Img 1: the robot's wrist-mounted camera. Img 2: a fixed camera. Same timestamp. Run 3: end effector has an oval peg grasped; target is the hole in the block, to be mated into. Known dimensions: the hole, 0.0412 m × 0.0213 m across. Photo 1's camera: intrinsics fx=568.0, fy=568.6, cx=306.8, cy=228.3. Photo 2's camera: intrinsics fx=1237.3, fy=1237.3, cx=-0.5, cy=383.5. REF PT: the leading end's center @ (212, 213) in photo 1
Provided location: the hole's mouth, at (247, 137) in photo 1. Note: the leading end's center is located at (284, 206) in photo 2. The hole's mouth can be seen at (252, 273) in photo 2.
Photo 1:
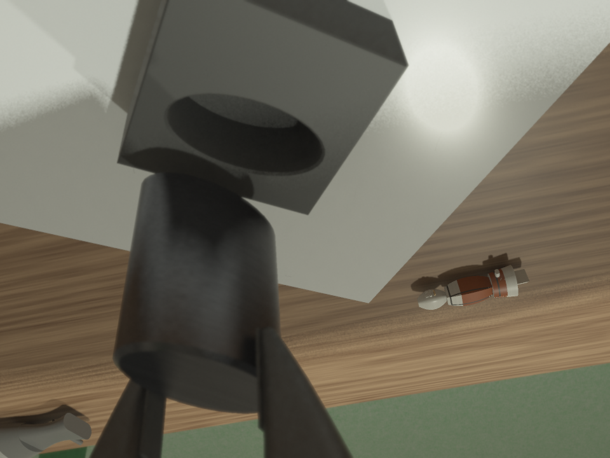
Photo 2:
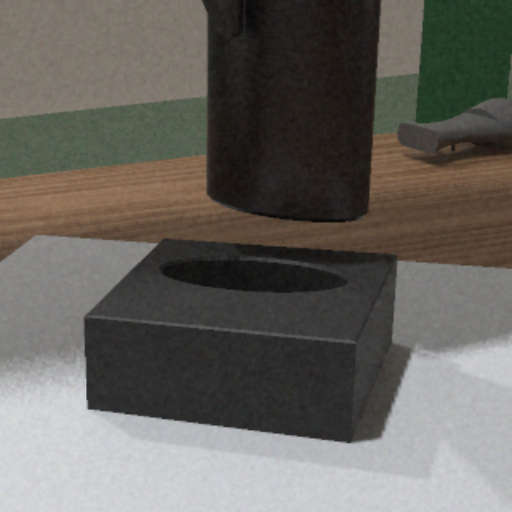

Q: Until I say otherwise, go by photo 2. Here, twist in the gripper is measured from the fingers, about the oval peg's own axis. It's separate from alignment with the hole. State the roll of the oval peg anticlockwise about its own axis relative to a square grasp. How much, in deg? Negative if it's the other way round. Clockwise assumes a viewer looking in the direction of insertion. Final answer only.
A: 25.4
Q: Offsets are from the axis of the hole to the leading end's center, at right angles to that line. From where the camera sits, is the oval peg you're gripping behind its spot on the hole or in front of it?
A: Behind
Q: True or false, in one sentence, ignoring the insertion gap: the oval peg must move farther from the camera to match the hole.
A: False, it must not move farther from the camera.
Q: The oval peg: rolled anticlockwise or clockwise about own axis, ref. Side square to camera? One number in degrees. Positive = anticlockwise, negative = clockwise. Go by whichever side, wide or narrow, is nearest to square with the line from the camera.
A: -31.6
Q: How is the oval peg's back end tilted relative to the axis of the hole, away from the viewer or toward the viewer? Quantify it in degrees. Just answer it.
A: 0.2 deg toward
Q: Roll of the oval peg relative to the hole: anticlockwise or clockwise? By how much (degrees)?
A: 19.7 deg clockwise
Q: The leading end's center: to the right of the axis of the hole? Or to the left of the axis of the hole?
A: right
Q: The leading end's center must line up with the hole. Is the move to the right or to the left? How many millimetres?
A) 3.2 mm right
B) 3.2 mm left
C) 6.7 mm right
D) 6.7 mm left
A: D
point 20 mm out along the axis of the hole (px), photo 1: (248, 193)
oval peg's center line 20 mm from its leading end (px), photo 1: (209, 274)
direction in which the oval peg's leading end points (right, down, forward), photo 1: [-0.08, -0.74, 0.67]
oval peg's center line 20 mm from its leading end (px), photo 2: (287, 119)
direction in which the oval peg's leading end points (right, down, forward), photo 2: [0.06, 0.91, 0.41]
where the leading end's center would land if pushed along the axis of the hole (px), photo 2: (283, 247)
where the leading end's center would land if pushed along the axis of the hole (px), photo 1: (213, 187)
